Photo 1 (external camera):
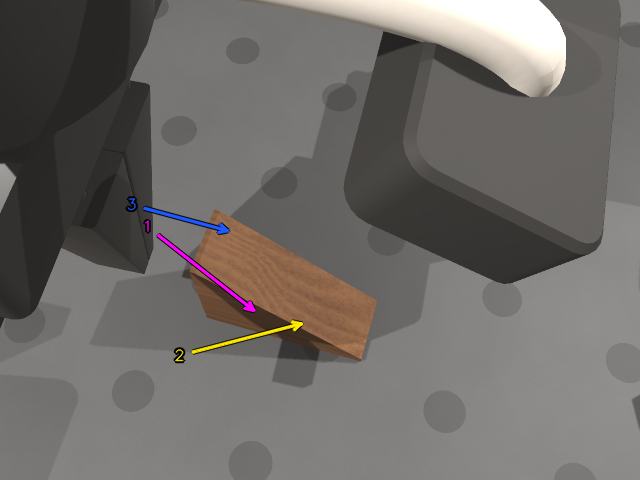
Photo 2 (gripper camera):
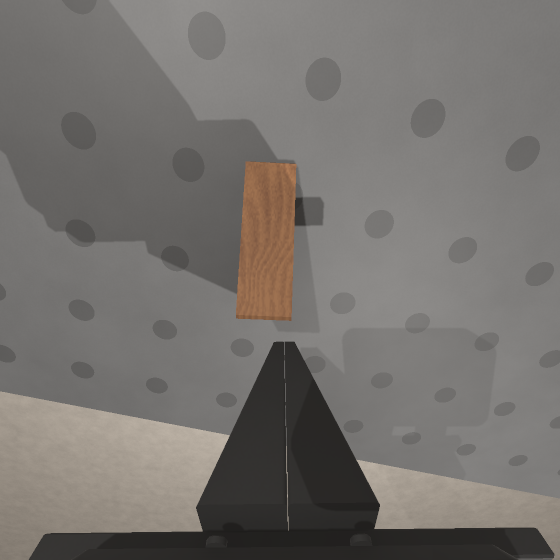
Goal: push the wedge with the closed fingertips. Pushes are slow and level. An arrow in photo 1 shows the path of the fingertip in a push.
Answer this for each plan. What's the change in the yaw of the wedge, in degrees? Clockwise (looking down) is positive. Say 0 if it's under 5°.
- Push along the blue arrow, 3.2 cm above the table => 7
